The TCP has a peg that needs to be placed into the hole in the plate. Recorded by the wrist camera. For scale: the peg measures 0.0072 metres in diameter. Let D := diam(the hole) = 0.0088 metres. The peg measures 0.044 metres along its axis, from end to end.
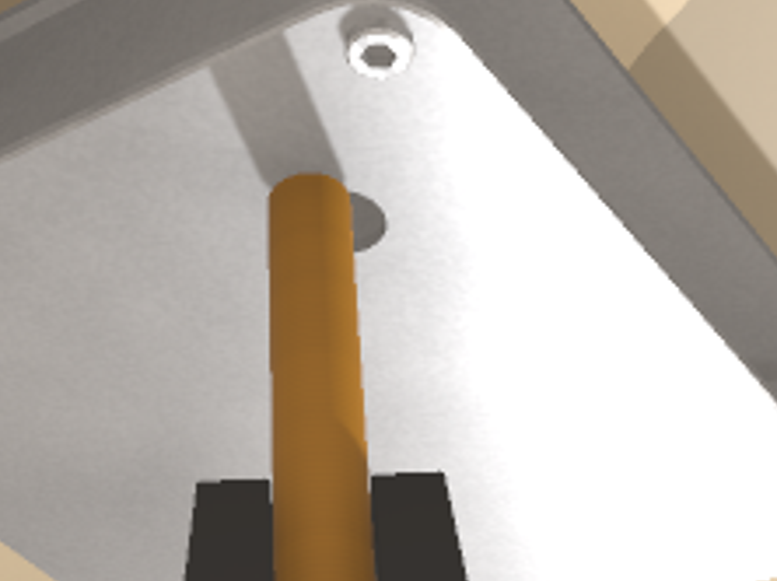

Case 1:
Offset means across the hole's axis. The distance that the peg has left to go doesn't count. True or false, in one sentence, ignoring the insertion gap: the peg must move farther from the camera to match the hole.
True, it must move farther from the camera.
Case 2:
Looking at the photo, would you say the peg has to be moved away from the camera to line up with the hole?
Yes
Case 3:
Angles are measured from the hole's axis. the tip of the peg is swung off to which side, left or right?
left
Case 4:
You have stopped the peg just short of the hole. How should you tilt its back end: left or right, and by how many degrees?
Left, 6°
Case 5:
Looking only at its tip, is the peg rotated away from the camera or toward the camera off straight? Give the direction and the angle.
Away from the camera, 5°
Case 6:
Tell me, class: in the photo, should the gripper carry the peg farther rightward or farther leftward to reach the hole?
It should carry it farther rightward.
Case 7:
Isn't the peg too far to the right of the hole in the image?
No
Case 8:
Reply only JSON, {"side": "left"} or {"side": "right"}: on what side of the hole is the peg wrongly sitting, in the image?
{"side": "left"}
